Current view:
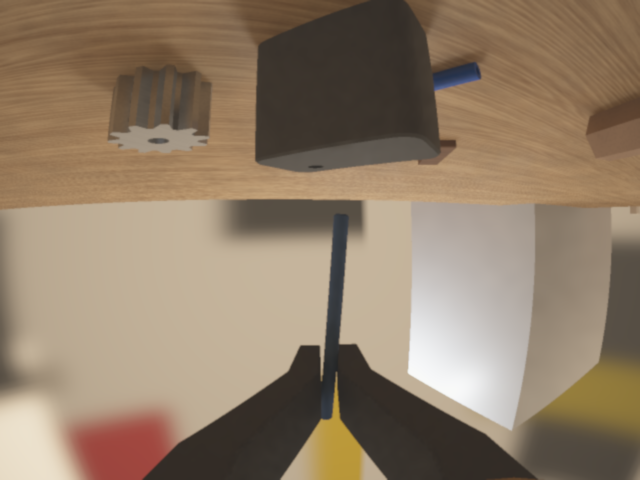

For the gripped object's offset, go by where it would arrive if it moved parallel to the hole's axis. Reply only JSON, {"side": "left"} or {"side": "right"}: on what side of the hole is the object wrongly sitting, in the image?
{"side": "right"}
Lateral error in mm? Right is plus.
8 mm
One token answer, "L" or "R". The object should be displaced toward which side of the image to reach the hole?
L
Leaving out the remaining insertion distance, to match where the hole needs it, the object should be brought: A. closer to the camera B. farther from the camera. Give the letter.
B
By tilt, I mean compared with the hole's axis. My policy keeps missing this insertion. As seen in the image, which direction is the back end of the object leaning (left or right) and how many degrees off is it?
Left, 5 degrees
